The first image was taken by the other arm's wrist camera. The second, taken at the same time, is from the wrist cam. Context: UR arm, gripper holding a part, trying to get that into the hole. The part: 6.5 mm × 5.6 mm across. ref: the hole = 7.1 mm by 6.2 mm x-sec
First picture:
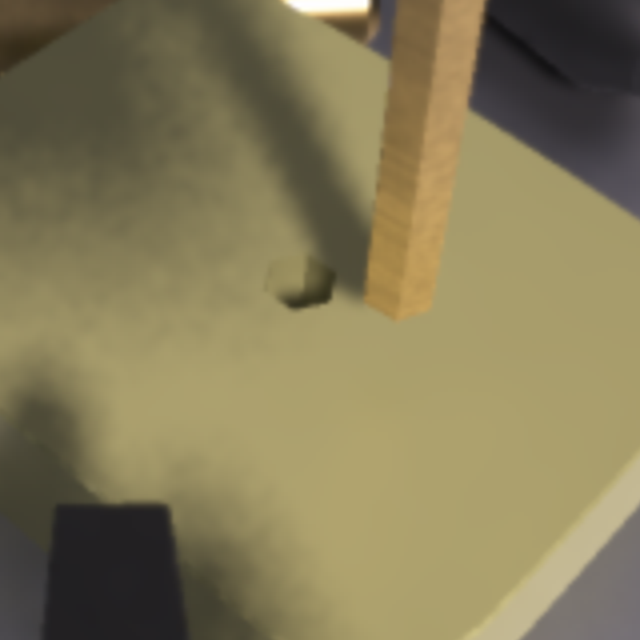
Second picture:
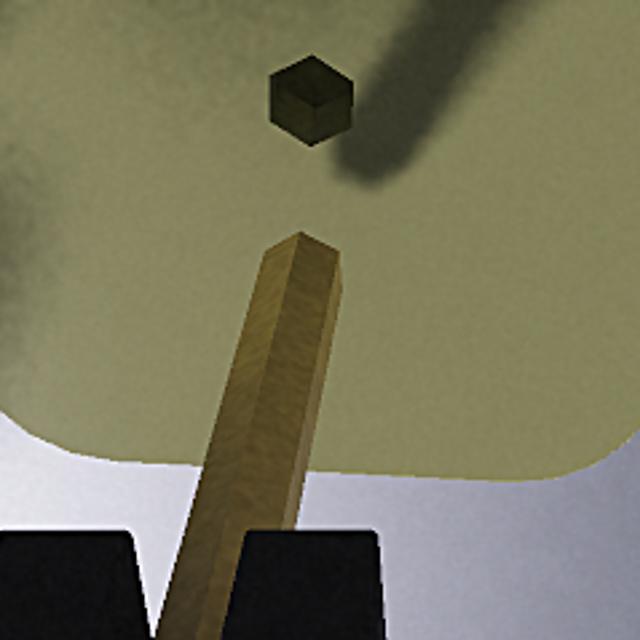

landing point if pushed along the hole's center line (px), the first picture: (388, 344)
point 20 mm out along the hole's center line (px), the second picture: (296, 216)
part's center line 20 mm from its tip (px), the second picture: (271, 404)
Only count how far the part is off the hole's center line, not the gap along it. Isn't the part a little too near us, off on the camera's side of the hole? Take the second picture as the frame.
No
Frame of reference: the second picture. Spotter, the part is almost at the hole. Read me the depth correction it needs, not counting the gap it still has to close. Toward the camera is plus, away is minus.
+10 mm
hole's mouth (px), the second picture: (311, 101)
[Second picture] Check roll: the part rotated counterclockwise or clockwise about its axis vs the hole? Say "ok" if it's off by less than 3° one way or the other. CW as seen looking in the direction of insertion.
counterclockwise
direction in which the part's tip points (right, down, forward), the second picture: [0.00, -0.63, 0.78]
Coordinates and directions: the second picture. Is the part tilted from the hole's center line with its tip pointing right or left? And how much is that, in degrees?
right, 3°
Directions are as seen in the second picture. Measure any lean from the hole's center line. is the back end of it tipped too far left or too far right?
left
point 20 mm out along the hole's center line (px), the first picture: (317, 121)
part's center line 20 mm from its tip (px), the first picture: (422, 130)
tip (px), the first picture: (398, 294)
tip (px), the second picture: (304, 268)
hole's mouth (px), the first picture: (300, 281)
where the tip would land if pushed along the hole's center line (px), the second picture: (309, 228)
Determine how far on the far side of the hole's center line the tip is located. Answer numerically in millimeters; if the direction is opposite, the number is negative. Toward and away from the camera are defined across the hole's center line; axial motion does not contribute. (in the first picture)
-6
